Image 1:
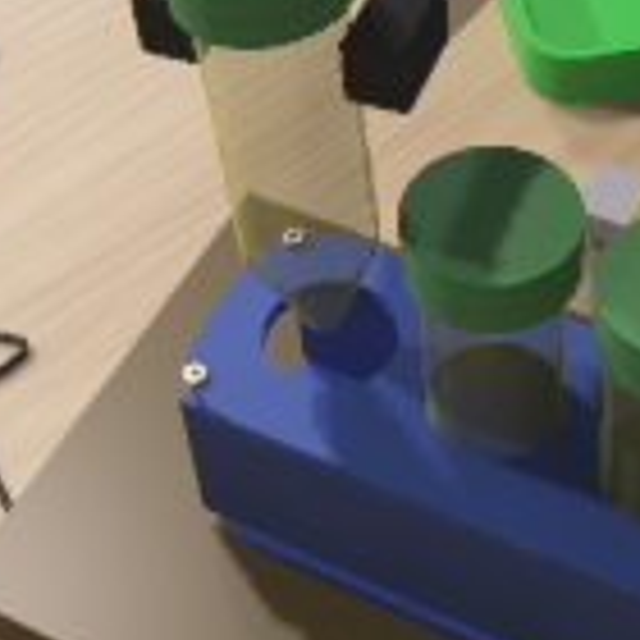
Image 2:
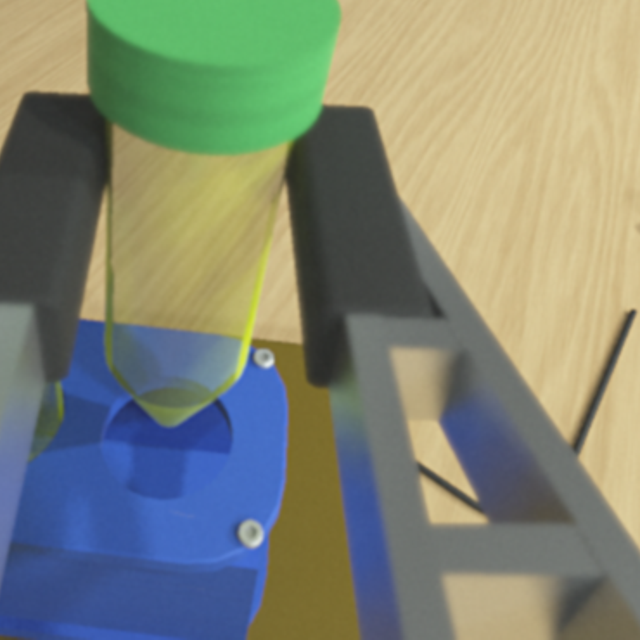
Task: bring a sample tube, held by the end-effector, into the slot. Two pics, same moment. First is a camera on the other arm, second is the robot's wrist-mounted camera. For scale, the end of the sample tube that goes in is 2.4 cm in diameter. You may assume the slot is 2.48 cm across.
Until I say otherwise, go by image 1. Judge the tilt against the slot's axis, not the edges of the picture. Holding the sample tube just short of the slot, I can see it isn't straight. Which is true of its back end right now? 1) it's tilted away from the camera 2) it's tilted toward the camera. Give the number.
1
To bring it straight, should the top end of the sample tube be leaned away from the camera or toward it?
Lean it 3 degrees toward the camera.
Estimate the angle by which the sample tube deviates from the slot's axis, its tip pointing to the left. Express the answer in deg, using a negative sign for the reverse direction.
-2
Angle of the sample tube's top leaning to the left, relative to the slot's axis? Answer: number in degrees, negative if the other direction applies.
2
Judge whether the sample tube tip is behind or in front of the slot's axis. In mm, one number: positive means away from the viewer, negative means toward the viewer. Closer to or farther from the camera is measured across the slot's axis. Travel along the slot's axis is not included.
-0.9
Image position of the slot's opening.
(330, 334)
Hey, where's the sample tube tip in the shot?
(324, 319)
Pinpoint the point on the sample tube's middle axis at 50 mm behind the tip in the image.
(287, 111)
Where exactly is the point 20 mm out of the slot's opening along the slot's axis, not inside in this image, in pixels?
(321, 262)
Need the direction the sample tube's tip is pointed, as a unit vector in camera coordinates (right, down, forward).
[0.11, 0.72, 0.68]
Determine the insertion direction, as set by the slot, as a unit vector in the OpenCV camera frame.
[0.07, 0.69, 0.72]
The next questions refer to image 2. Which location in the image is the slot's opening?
(167, 433)
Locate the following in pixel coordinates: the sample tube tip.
(168, 411)
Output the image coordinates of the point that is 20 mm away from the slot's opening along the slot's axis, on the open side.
(168, 369)
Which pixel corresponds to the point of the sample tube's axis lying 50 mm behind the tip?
(190, 223)
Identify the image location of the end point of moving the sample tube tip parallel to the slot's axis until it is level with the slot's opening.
(168, 428)
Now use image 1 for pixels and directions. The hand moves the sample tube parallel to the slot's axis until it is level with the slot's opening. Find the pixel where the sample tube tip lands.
(327, 338)
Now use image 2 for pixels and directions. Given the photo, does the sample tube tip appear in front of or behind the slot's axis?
behind
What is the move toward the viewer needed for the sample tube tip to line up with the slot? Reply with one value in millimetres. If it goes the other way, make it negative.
1.1
